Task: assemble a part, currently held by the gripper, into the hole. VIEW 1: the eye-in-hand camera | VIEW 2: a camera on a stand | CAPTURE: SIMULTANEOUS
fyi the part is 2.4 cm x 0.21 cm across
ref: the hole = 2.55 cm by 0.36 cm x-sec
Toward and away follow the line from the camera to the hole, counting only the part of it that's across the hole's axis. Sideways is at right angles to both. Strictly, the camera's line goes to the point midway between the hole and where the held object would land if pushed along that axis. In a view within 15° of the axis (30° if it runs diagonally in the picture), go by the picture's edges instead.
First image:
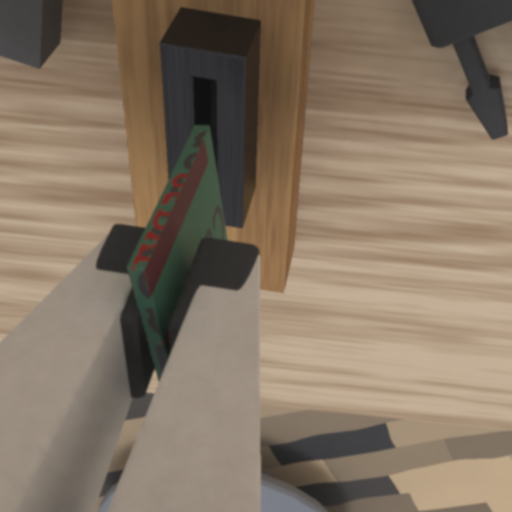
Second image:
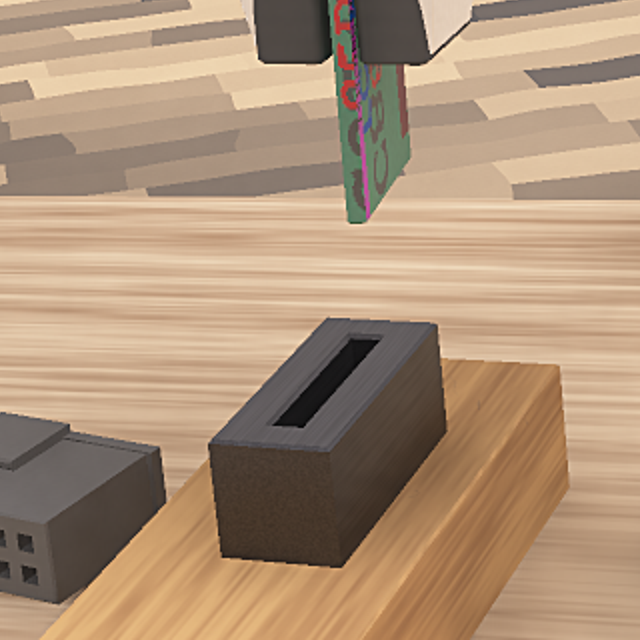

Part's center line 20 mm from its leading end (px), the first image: [180, 280]
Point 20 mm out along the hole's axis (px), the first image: [174, 216]
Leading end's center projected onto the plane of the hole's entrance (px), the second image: [397, 362]
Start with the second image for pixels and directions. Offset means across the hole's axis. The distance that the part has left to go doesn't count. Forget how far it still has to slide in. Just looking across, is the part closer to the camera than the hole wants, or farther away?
farther away
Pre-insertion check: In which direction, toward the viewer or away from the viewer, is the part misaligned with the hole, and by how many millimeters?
Away from the viewer, 3 mm
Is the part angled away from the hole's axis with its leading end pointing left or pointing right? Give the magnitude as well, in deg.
1 degree left
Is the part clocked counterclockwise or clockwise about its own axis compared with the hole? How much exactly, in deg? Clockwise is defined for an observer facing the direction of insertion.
8 degrees counterclockwise
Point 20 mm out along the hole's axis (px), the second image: [308, 208]
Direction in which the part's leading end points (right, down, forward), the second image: [0.10, 0.96, 0.25]
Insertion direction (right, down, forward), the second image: [0.12, 0.95, 0.28]
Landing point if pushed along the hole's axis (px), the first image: [240, 123]
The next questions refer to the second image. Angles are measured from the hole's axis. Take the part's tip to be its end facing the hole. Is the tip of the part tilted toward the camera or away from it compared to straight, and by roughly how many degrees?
Toward the camera, 2°
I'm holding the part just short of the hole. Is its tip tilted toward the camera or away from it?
Toward the camera.
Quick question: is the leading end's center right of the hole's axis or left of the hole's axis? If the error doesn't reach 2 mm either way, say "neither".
Right
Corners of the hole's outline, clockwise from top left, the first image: [192, 78], [213, 81], [215, 204], [196, 201]
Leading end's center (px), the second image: [380, 190]
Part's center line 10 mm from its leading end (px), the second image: [373, 102]
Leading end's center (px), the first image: [214, 195]
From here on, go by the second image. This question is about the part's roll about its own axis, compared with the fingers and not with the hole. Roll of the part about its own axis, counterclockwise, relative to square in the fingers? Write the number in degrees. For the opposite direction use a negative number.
+8
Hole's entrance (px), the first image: [204, 145]
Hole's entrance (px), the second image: [326, 378]
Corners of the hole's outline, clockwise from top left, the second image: [350, 334], [380, 336], [300, 425], [269, 423]
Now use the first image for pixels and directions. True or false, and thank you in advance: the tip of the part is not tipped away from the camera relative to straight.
False
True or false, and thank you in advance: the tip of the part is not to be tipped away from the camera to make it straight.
True
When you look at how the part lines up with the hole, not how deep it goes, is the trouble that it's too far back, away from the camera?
No
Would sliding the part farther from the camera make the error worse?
No
